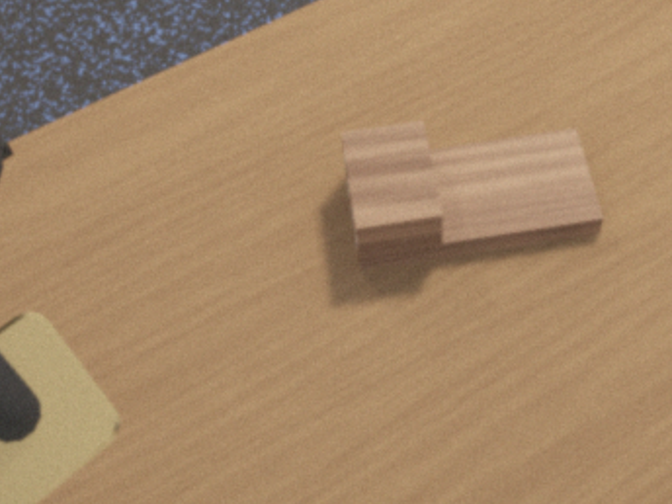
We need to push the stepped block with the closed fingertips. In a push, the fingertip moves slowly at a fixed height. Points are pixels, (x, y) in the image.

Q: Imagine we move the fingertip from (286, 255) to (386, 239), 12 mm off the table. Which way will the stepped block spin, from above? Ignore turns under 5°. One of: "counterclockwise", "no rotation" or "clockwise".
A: counterclockwise
